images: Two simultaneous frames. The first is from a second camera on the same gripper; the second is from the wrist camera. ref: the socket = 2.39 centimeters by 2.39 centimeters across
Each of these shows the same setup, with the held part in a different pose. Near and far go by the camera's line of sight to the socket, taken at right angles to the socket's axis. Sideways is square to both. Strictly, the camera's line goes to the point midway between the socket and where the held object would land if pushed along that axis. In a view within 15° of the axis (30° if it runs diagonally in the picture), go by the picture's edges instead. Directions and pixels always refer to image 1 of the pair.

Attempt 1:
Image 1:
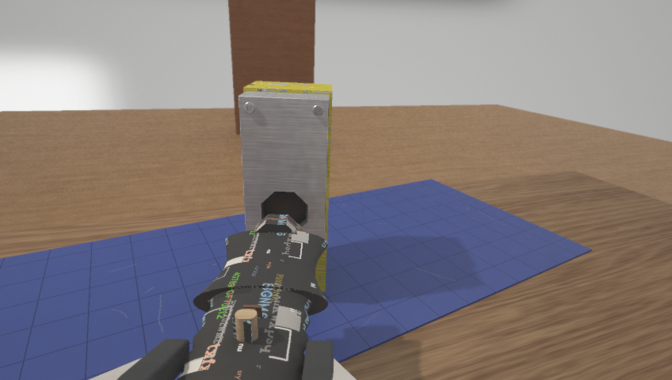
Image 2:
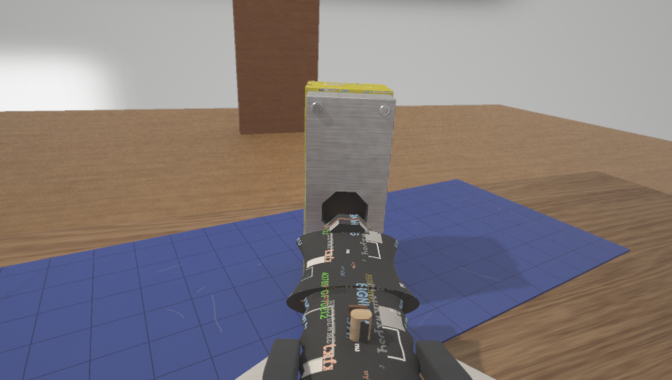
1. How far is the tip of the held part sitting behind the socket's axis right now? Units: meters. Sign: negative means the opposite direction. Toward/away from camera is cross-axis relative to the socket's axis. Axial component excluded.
0.0000
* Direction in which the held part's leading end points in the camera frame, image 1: [-0.03, -0.37, 0.93]

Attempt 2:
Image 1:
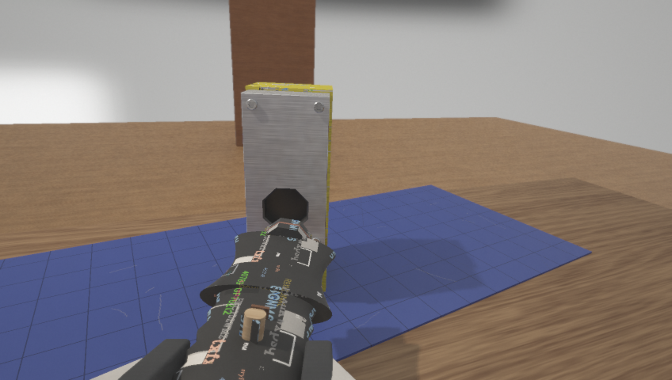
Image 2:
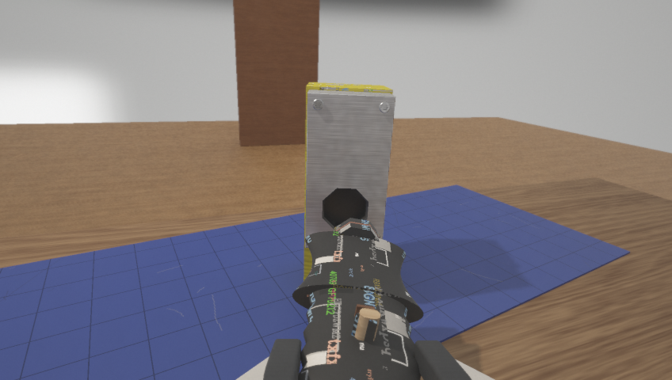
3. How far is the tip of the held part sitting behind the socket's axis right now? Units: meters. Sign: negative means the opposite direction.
+0.0035
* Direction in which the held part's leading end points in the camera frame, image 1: [0.02, -0.33, 0.94]

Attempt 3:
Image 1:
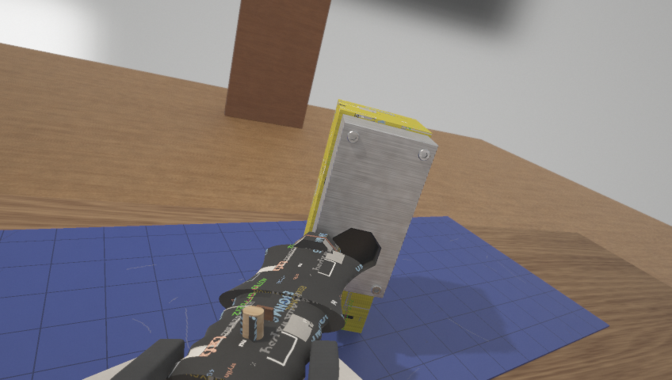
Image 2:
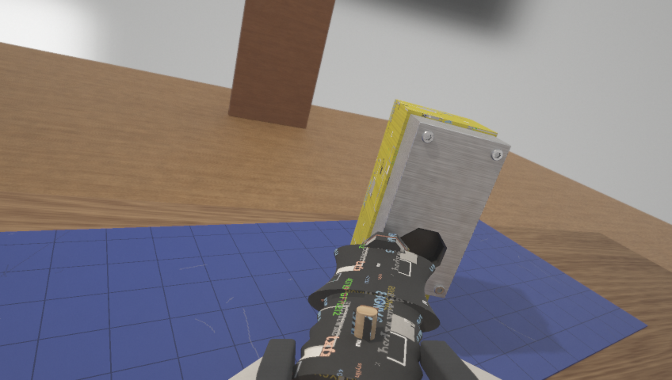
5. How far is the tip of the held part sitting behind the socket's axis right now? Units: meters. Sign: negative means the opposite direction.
-0.0020
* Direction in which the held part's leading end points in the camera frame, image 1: [0.20, -0.24, 0.95]

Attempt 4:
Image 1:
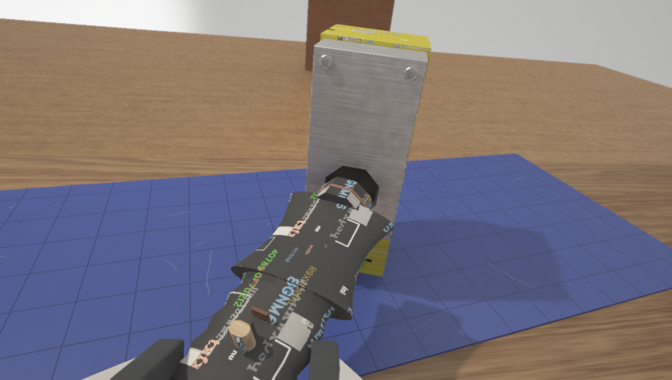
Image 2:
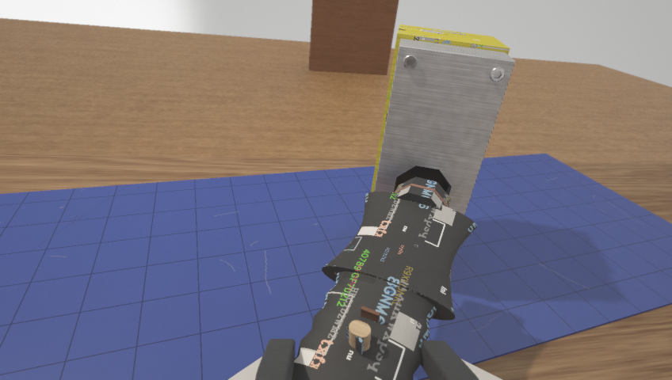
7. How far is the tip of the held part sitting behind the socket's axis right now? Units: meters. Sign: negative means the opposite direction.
-0.0032
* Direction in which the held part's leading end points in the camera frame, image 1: [0.41, -0.61, 0.68]

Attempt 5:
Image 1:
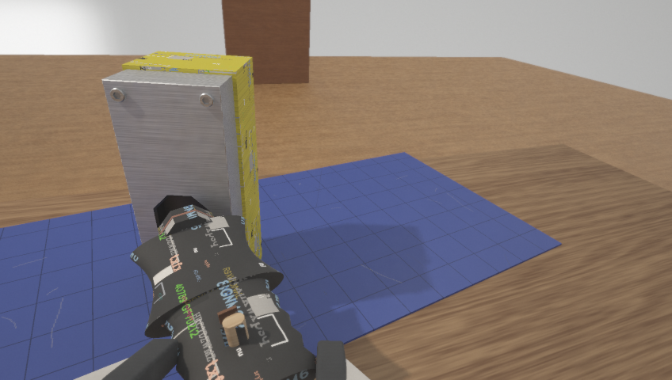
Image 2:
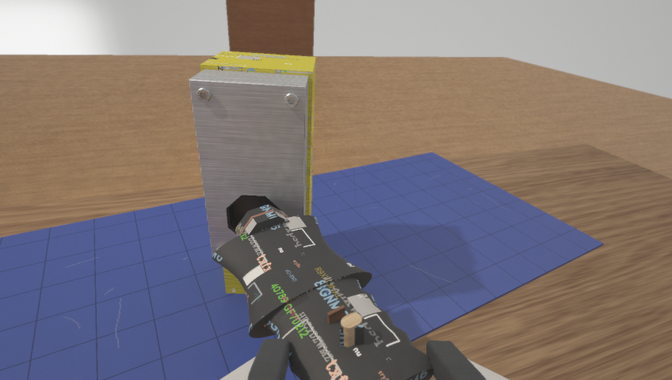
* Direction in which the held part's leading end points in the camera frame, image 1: [-0.53, -0.43, 0.73]

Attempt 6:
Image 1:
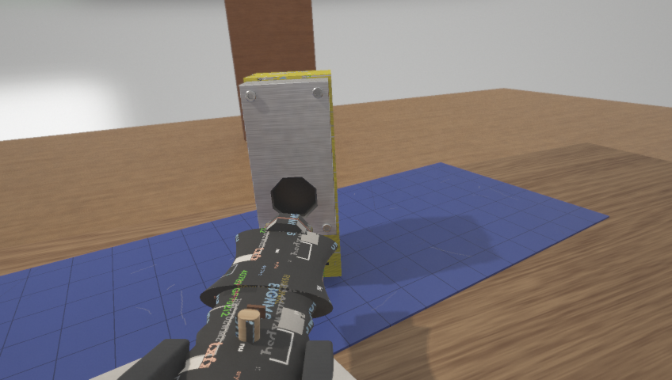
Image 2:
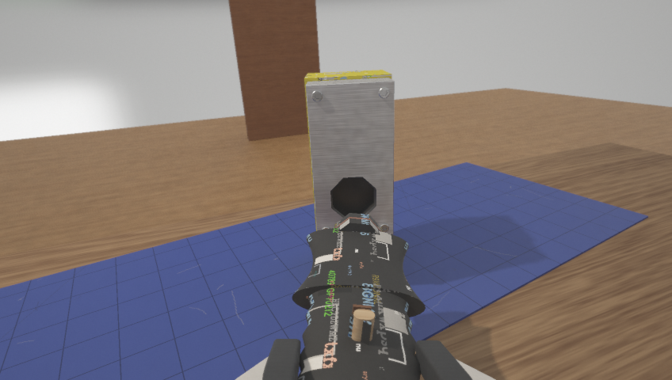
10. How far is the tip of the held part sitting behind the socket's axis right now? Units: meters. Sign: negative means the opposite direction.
+0.0060
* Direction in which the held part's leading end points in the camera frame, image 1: [0.03, -0.37, 0.93]
